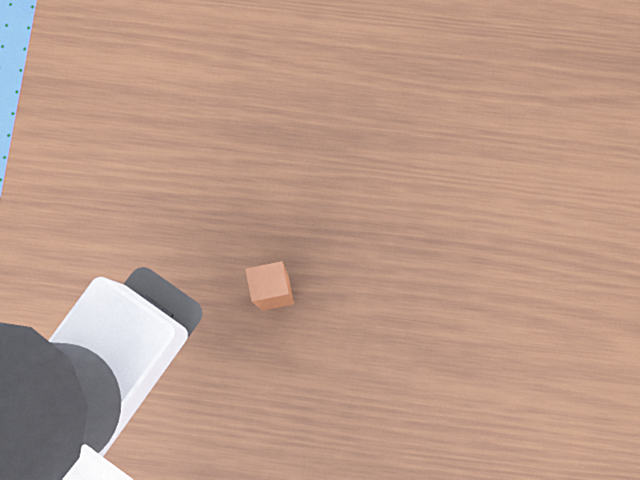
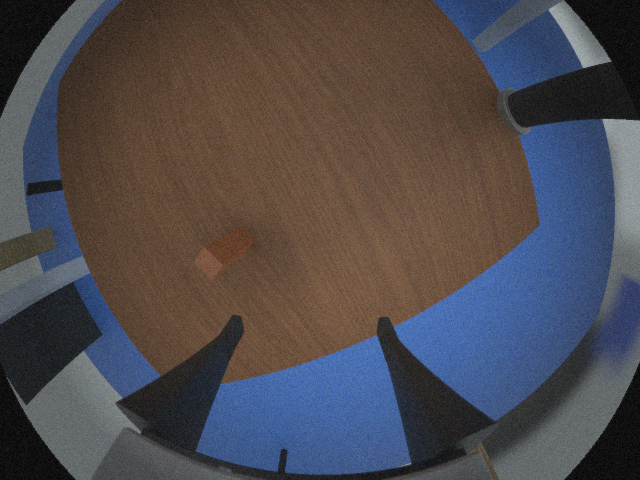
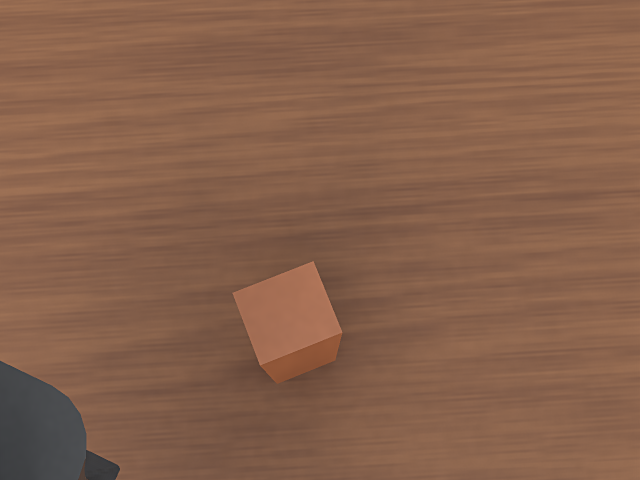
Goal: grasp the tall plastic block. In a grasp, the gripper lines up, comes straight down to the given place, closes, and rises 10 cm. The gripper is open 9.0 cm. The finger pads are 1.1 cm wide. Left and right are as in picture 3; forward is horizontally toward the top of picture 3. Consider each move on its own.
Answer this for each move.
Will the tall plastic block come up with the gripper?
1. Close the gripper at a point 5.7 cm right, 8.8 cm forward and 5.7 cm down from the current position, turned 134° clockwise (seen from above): No
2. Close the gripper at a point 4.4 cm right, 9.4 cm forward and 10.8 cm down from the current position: No
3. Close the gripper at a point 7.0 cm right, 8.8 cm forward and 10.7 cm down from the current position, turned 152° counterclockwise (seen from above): Yes
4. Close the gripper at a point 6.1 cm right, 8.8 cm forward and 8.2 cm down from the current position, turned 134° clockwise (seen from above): Yes
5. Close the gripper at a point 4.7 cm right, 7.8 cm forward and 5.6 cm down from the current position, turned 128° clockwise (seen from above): No
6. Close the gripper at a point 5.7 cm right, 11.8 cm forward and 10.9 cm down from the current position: No
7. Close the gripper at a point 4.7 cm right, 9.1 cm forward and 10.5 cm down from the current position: No
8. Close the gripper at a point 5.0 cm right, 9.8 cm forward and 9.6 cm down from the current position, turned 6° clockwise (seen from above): No
